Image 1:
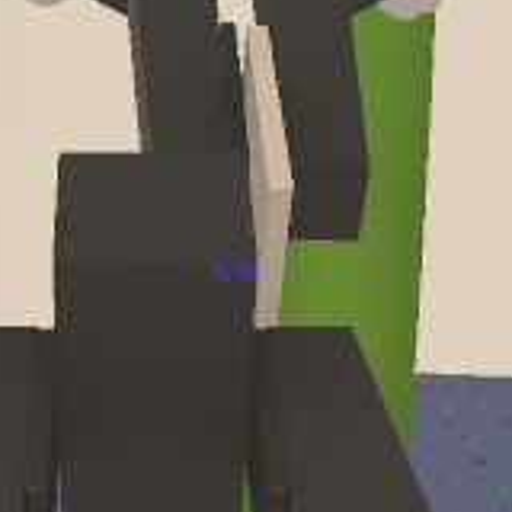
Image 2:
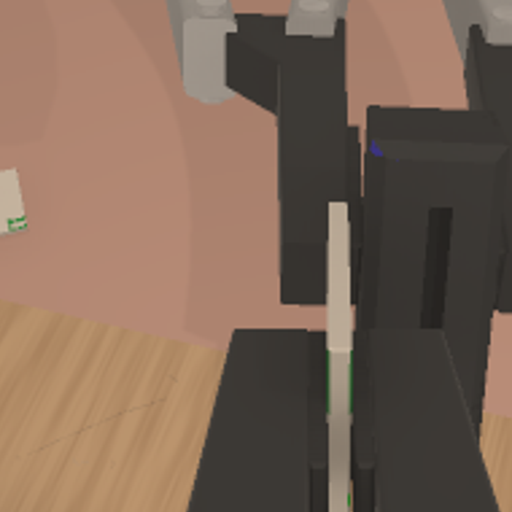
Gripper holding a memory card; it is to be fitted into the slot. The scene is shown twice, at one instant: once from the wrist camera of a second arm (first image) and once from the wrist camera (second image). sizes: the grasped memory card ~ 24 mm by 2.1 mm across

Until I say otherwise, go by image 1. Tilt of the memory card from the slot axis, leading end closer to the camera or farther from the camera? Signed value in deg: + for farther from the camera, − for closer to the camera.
-5

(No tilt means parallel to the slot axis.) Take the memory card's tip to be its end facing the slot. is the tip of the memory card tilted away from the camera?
no

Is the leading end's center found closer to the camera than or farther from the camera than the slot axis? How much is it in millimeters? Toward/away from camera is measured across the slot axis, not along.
Closer, 0.3 mm

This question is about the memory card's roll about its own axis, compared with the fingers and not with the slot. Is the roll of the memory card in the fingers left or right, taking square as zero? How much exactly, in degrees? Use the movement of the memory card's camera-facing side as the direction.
0 degrees

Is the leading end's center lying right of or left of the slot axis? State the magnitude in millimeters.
Right, 11.0 mm

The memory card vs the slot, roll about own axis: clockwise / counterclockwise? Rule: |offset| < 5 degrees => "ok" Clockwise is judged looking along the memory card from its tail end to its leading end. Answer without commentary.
ok

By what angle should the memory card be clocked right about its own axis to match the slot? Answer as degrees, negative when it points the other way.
-2

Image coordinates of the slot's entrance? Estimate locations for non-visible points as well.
(145, 319)

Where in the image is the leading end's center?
(268, 302)

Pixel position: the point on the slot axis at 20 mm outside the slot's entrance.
(143, 188)

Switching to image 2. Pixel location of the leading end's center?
(337, 300)

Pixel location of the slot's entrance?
(432, 309)

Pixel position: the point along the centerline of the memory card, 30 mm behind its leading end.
(338, 451)

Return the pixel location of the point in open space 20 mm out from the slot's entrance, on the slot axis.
(448, 389)

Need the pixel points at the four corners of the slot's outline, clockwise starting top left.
(429, 206), (453, 207), (435, 405), (413, 404)

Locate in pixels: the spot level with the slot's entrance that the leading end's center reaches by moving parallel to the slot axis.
(336, 296)

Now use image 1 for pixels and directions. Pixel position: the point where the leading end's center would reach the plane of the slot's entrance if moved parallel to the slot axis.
(269, 310)

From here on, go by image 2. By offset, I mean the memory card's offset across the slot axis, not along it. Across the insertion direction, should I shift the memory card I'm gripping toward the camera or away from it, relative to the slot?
I should shift it away from the camera.

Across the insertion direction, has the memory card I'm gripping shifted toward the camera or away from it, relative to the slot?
It has shifted toward the camera.
